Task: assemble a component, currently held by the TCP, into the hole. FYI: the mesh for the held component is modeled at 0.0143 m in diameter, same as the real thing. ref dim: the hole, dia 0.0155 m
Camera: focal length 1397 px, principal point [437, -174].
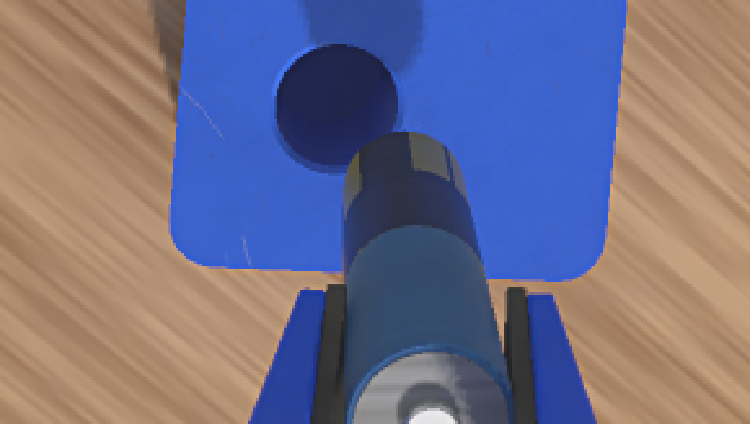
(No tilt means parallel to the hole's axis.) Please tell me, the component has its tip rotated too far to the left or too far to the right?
Too far to the right.
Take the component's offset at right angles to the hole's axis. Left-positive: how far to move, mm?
4.8 mm
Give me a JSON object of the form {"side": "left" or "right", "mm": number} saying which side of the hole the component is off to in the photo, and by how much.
{"side": "right", "mm": 4.8}
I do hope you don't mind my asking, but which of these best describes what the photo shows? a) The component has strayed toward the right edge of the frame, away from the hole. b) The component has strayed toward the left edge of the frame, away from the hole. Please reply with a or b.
a
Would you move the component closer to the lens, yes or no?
Yes
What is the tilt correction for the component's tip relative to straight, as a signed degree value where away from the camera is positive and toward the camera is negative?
+4.3°
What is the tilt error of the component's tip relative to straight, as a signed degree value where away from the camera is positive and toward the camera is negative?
-4.3°
